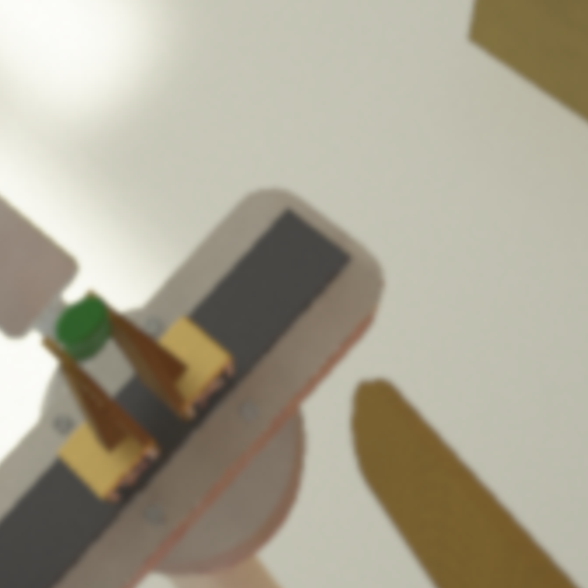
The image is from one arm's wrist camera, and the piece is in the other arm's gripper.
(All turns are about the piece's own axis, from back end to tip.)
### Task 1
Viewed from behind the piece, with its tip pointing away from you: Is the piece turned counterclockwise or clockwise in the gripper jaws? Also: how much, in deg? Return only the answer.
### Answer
6 degrees counterclockwise
